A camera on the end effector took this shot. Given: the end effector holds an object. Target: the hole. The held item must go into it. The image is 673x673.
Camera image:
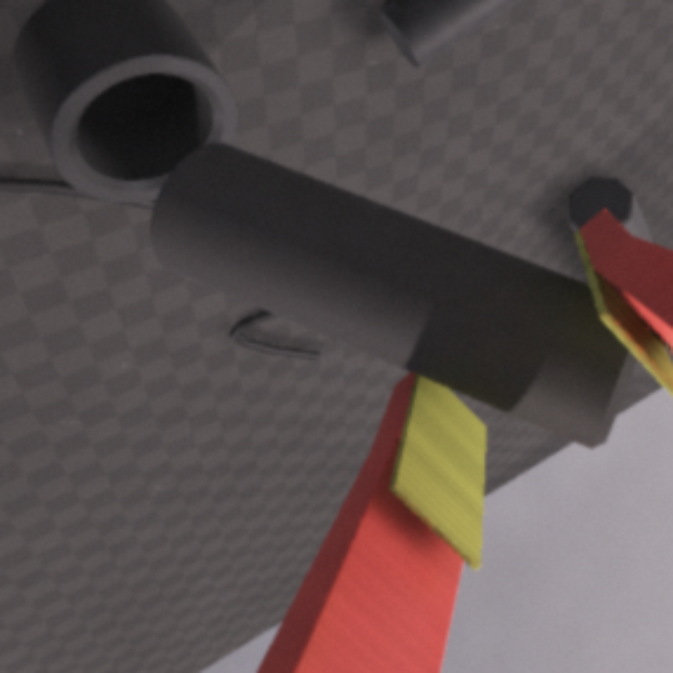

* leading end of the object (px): [191, 202]
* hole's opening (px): [150, 134]
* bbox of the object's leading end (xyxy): [150, 148, 227, 257]
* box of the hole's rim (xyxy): [78, 78, 216, 185]
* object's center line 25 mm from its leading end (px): [293, 244]
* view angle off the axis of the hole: 41°
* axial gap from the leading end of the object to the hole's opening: 31.2 mm
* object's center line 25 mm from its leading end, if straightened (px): [237, 282]
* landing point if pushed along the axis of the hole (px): [142, 118]

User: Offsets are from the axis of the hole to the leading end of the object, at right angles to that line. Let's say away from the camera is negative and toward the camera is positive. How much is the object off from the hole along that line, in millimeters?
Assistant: +5.2 mm

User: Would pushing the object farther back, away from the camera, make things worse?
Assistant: No

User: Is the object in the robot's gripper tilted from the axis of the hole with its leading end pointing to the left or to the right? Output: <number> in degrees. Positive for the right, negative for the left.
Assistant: -32

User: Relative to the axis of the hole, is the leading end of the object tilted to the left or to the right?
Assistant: left

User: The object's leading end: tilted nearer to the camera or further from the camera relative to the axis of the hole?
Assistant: nearer

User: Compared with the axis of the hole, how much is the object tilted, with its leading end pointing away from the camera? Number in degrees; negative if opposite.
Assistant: -8
